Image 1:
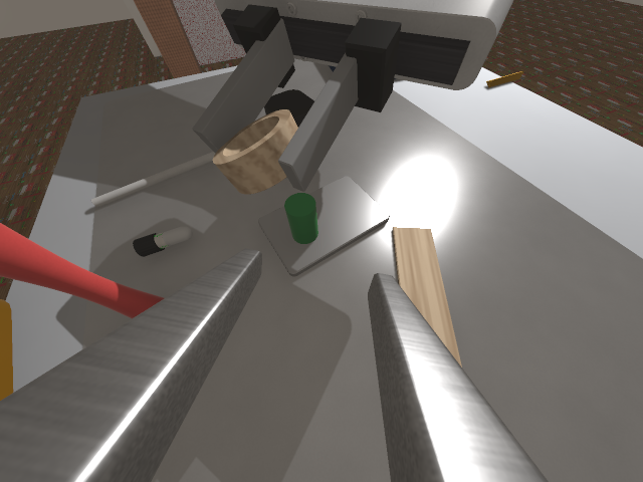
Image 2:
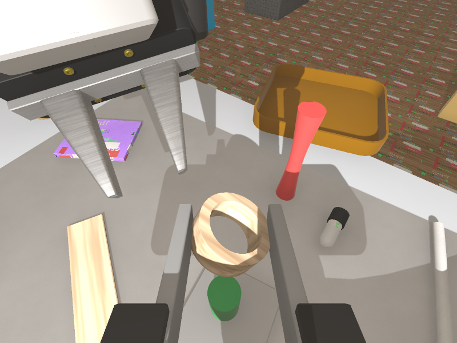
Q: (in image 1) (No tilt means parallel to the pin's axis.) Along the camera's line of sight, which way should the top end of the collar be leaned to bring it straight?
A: Toward the camera
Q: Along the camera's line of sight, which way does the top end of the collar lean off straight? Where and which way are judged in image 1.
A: Away from the camera
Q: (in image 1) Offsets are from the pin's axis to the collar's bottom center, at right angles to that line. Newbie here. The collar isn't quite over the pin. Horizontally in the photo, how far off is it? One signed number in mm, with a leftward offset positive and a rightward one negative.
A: +10.6 mm
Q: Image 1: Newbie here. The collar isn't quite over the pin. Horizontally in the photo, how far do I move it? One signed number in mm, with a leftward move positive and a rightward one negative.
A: -10.6 mm
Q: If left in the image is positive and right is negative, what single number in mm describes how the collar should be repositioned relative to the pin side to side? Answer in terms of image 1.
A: -10.6 mm
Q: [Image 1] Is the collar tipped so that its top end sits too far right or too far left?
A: left
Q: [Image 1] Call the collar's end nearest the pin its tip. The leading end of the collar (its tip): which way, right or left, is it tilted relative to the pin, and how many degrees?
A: Right, 19°
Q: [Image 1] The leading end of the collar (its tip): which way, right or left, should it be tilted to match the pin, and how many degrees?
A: Left, 19°
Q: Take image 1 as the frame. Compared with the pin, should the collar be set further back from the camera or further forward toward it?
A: Further back
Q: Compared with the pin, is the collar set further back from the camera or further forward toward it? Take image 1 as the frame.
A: Further forward
